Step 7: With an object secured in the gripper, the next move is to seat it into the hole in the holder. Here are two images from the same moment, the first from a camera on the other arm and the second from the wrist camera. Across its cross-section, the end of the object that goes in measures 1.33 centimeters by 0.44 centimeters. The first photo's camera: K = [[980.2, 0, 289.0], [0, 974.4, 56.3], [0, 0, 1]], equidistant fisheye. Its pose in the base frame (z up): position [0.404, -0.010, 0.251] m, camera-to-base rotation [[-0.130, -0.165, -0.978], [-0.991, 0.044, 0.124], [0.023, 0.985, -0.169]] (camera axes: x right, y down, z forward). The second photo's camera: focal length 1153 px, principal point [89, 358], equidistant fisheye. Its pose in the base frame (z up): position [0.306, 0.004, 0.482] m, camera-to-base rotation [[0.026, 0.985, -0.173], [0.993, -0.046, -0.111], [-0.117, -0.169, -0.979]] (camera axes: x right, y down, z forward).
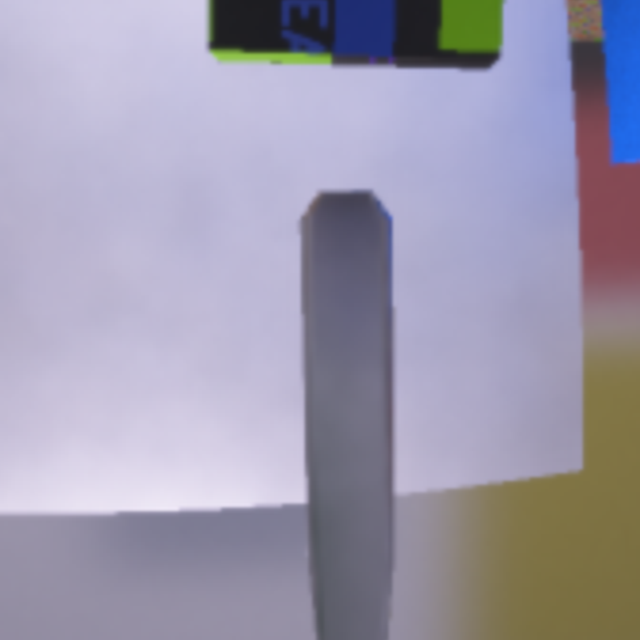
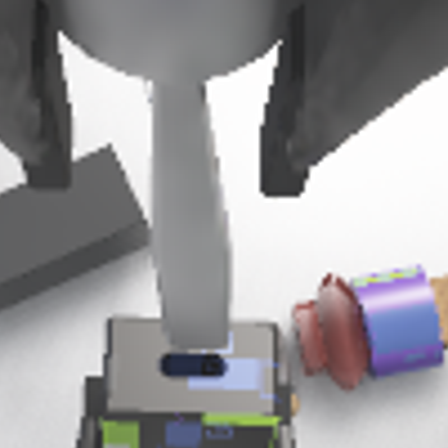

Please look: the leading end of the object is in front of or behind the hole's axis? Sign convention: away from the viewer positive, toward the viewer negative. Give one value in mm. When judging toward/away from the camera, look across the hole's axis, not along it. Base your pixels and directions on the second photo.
-5

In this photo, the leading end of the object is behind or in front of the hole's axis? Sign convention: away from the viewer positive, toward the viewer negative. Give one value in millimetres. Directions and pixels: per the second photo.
-5

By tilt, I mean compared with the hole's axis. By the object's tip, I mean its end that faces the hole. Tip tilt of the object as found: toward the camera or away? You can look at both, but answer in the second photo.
As found, the tip is tilted 13° away from the camera.

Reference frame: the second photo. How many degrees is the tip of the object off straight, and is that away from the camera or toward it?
13°, away from the camera
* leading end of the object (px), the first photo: [345, 191]
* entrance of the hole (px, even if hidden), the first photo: [352, 54]
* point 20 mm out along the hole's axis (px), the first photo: [347, 186]
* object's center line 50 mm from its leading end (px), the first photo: [350, 513]
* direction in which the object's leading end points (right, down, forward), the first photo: [-0.02, -1.00, 0.08]
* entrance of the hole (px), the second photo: [193, 365]
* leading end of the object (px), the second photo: [198, 343]
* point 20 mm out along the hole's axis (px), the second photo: [196, 322]
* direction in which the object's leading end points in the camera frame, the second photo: [0.11, 0.26, 0.96]
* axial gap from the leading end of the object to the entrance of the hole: 19 mm
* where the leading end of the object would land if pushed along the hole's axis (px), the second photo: [194, 384]
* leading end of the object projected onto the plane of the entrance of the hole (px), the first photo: [349, 58]
